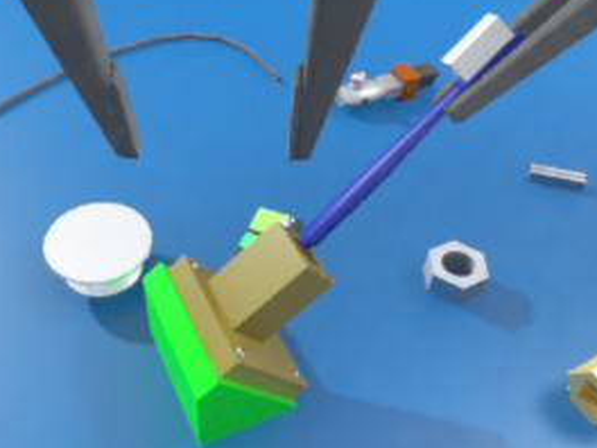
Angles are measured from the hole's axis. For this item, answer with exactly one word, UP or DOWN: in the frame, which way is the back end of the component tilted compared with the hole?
UP
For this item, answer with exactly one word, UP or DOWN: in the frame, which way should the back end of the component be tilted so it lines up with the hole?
DOWN
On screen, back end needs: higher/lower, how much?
Lower, 4°
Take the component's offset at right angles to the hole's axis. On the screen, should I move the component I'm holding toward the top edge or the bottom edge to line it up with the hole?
bottom
